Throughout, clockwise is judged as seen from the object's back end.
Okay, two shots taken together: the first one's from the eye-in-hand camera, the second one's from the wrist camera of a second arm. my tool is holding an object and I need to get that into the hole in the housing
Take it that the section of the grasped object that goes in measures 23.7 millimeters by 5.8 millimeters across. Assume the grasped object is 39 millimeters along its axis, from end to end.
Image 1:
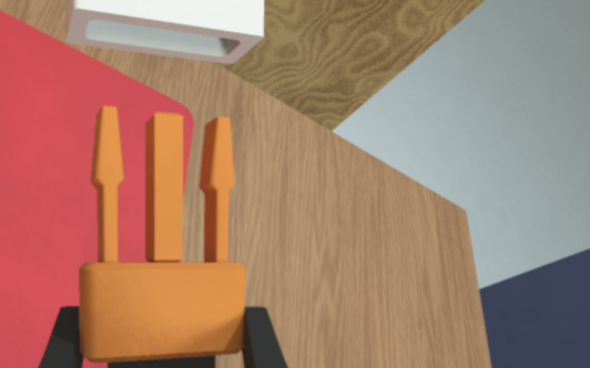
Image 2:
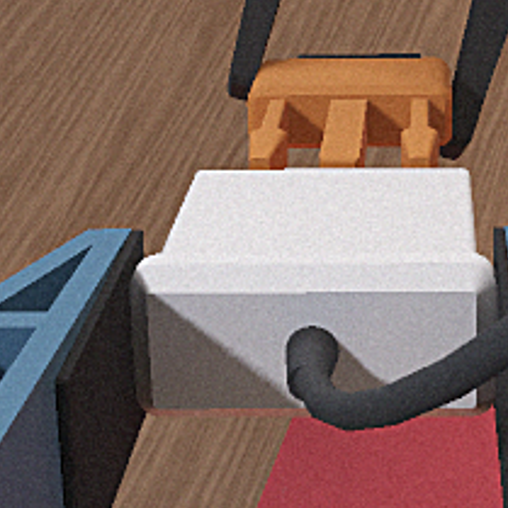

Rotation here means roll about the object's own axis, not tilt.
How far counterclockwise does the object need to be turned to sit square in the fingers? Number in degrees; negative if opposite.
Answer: 17
